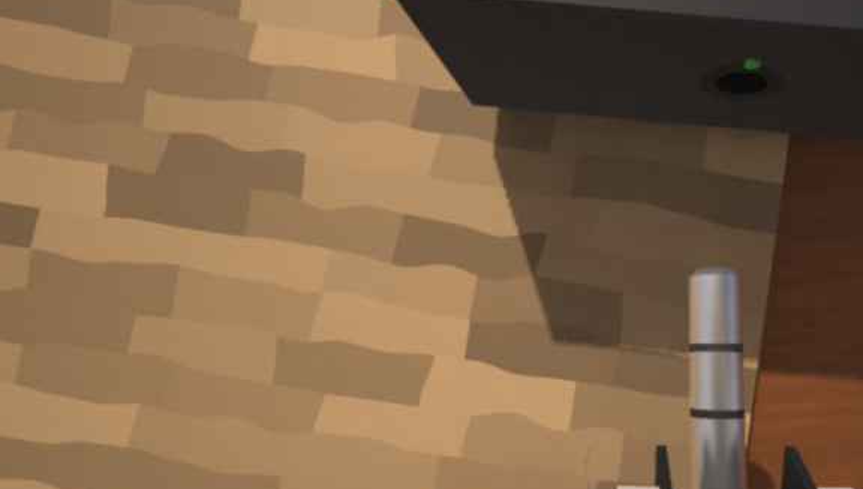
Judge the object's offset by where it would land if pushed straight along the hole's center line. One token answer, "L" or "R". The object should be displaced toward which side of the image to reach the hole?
R
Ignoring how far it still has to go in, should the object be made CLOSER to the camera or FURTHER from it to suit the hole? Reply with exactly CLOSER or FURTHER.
FURTHER
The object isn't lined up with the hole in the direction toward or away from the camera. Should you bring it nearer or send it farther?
Farther
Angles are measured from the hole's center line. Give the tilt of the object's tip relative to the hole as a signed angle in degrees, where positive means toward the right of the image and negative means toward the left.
-6°
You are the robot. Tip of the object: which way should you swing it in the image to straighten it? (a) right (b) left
a
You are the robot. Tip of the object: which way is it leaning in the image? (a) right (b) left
b
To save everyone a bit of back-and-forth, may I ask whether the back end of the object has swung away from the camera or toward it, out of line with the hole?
Toward
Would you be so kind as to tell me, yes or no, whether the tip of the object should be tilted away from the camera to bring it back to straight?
No
